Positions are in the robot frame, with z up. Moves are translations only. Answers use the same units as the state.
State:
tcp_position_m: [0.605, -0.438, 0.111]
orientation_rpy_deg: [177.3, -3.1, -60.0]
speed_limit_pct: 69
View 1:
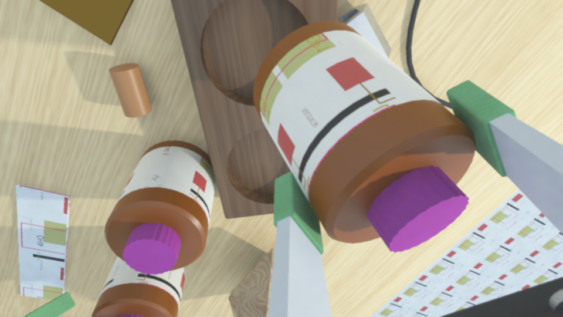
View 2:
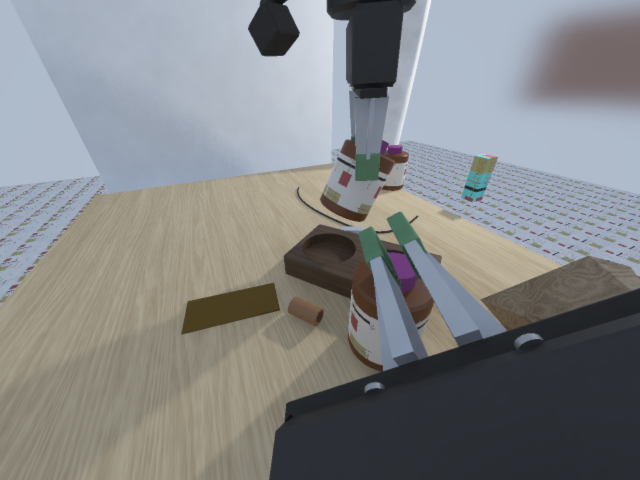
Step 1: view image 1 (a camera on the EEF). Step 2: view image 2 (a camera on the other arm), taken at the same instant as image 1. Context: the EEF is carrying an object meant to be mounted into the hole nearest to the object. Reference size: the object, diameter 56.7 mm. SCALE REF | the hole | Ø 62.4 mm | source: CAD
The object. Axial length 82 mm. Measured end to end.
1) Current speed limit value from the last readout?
69%
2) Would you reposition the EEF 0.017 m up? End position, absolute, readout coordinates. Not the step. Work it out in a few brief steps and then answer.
Now at [0.605, -0.438, 0.111]
Move by [0.000, 0.000, 0.017]
x: 0.605 + 0.000 = 0.605
y: -0.438 + 0.000 = -0.438
z: 0.111 + 0.017 = 0.128
Answer: [0.605, -0.438, 0.128]
